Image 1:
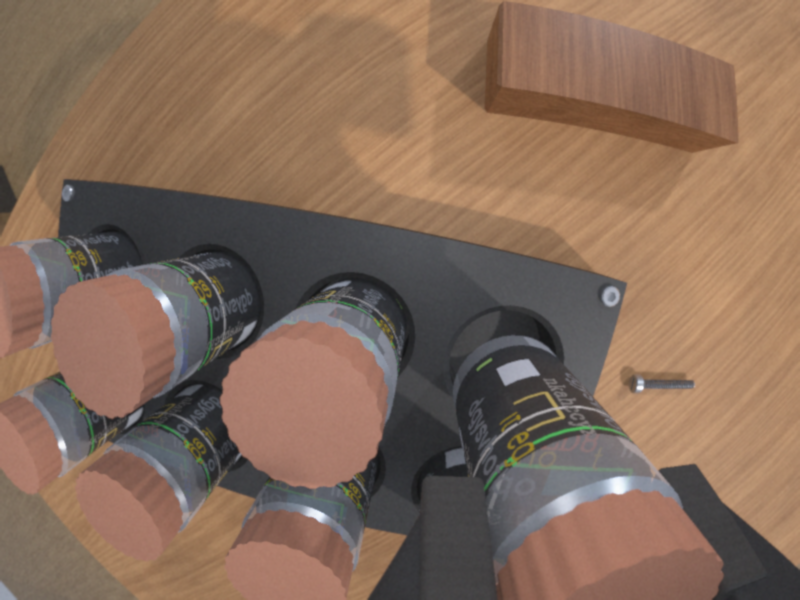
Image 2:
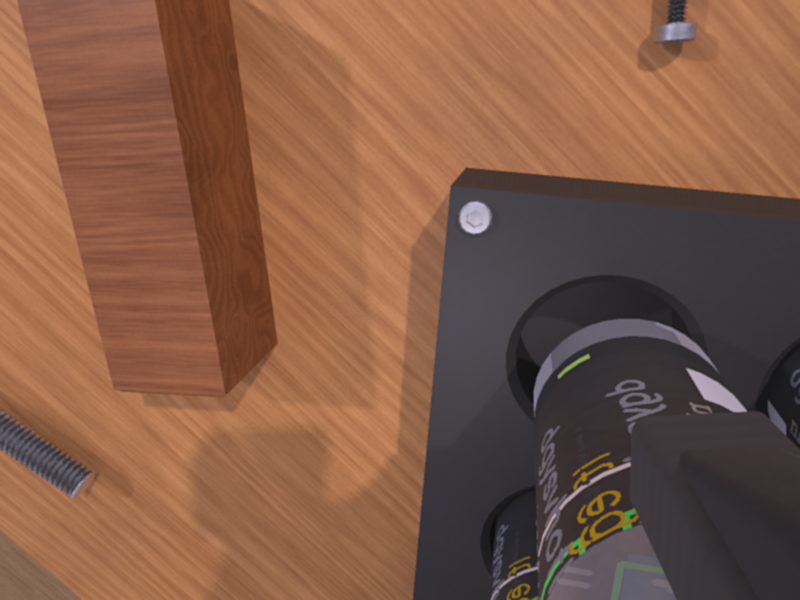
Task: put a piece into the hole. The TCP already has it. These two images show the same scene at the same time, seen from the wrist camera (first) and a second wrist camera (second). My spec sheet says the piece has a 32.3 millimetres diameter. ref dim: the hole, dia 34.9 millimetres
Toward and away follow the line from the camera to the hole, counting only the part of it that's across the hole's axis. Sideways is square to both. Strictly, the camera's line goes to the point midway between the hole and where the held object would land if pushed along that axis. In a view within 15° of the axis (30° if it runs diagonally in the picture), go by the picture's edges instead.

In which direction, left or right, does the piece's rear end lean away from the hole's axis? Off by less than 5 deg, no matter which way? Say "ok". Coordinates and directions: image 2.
ok
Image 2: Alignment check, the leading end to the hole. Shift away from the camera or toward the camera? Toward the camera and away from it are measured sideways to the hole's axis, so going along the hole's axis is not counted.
toward
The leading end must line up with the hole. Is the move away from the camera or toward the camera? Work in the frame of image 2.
toward
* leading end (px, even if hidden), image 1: x=507, y=386
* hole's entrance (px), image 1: x=505, y=366
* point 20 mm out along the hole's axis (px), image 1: x=518, y=391
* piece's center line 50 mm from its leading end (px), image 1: x=561, y=495
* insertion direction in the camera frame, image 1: [0.06, -0.18, 0.98]
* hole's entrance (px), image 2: x=603, y=366
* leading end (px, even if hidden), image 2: x=622, y=396
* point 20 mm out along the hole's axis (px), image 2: x=614, y=417
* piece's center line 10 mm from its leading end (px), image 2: x=631, y=423
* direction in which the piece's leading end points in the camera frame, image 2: [0.20, -0.31, 0.93]
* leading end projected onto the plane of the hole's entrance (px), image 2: x=615, y=371
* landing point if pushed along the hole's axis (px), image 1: x=501, y=373
